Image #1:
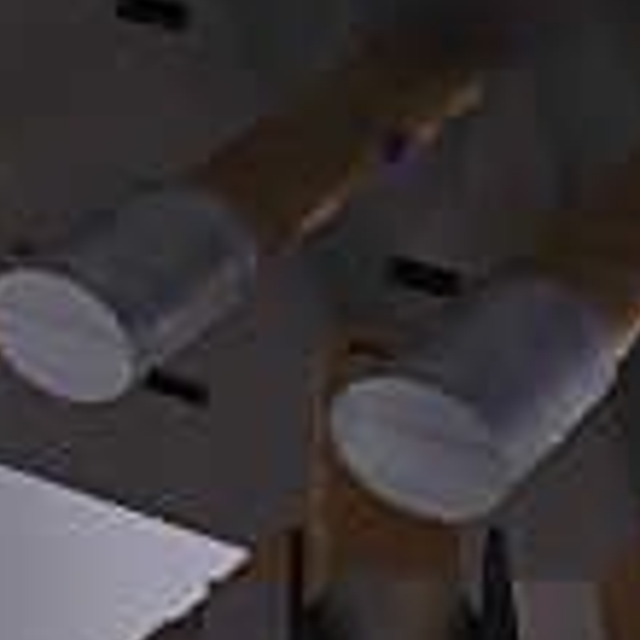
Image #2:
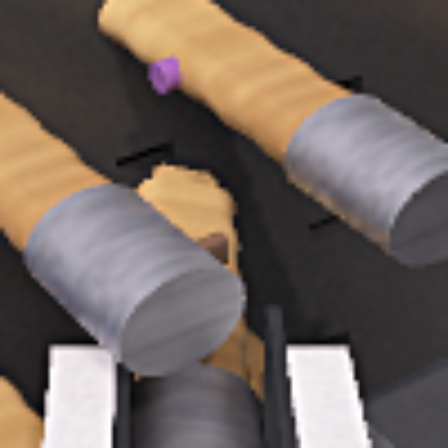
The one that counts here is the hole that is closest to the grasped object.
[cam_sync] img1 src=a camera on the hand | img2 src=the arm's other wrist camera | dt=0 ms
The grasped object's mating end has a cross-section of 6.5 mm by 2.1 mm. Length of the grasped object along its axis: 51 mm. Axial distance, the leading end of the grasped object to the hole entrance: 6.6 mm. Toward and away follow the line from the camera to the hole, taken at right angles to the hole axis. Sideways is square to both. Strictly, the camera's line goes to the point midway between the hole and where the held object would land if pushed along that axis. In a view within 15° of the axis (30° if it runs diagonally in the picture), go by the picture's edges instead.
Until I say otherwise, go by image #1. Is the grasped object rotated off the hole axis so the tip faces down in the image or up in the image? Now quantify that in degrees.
Up, 24°
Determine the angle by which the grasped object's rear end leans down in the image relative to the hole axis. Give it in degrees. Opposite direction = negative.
24
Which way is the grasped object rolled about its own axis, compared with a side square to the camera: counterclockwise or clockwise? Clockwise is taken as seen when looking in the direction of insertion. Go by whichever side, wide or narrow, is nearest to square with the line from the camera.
Clockwise
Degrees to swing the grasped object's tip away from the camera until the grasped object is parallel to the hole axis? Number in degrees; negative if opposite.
-22
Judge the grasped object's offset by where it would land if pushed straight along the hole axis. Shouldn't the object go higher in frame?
Yes
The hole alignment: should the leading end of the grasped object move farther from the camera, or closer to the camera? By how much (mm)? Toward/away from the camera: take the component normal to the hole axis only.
Closer, 1 mm
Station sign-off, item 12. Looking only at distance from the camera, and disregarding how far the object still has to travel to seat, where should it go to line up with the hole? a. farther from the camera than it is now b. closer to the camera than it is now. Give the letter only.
b
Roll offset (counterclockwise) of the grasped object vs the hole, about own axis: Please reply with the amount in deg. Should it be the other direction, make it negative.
-15
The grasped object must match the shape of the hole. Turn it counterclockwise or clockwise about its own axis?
Counterclockwise
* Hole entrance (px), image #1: [422, 277]
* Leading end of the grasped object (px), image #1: [378, 330]
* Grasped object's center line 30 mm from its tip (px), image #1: [390, 561]
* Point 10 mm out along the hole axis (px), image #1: [358, 333]
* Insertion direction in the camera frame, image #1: [0.53, -0.44, 0.73]
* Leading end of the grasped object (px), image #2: [182, 174]
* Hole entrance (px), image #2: [146, 160]
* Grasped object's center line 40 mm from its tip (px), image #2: [196, 429]
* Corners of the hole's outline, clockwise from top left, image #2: [117, 159], [174, 139], [174, 161], [118, 181]
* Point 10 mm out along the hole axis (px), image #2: [199, 203]
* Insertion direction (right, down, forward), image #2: [-0.53, -0.43, 0.73]
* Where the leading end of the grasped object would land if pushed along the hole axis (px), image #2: [148, 147]
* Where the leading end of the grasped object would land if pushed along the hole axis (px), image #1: [419, 293]
